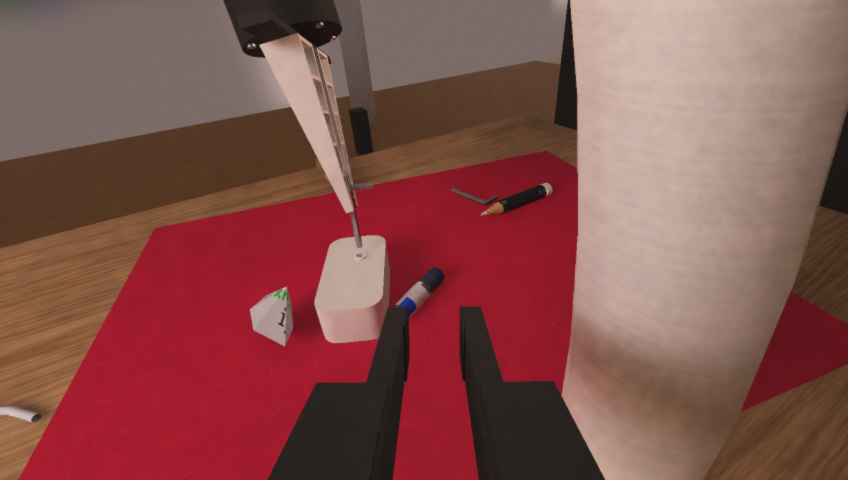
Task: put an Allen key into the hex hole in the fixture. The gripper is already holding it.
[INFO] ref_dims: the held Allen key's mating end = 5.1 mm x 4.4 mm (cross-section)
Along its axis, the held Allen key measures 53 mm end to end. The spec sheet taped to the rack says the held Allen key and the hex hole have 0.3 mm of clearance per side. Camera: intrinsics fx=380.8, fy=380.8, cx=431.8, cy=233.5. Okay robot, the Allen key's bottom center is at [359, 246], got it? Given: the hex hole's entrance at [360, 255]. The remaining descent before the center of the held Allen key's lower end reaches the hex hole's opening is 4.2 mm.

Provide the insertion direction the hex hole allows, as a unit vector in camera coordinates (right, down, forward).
[0.06, 0.84, 0.55]

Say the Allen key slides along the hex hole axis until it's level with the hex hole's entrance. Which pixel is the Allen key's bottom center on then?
[360, 251]

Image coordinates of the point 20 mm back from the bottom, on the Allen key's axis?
[355, 224]

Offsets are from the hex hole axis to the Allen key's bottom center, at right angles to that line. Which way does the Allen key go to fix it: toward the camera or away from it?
Toward the camera, 5.1 mm.

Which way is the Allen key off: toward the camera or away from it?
Away from the camera, 5.1 mm.

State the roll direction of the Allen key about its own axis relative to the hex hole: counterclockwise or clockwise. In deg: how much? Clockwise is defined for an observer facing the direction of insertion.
Unclear from this view: somewhere between 49.0° clockwise and 13.0° counterclockwise. A closer look or another angle would help.

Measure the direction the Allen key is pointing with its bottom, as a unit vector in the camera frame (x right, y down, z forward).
[0.06, 0.84, 0.55]
